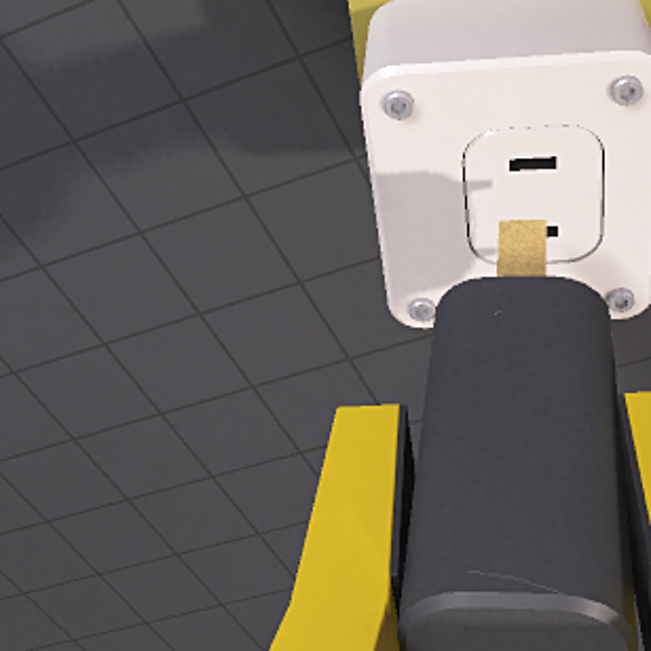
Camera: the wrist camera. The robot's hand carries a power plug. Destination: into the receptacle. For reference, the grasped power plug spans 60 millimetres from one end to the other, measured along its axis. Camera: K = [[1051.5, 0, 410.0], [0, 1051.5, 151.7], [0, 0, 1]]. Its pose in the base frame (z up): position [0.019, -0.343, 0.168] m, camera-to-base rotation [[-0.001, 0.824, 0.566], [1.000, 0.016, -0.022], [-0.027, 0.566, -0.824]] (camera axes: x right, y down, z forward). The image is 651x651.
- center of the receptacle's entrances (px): (534,199)
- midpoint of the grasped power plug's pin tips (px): (524,258)
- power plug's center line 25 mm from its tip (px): (522,392)
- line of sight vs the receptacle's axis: 37°
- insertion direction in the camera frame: [0.03, -0.57, 0.82]
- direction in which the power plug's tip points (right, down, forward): [0.10, -0.56, 0.82]
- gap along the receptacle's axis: 11.8 mm
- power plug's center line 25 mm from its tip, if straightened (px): (537,394)
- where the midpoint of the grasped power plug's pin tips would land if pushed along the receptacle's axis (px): (519,207)
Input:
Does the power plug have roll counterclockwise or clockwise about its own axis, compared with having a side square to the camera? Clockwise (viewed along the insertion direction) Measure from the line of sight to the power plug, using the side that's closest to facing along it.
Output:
counterclockwise
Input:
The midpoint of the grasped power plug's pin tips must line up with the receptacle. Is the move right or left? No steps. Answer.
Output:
right
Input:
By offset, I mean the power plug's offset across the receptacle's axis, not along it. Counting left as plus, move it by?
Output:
-2.3 mm
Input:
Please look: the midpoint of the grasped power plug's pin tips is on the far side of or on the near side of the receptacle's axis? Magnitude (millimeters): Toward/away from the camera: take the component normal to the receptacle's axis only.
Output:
1.3 mm to the far side
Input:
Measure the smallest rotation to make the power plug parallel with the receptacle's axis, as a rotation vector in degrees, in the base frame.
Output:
[-4, 0, 0]
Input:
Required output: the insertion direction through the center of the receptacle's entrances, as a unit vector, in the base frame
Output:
[0.00, 0.00, -1.00]
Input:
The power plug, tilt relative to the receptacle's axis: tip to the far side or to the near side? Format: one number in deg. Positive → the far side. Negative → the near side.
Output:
1
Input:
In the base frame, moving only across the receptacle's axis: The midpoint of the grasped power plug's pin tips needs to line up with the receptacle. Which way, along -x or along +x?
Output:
-x
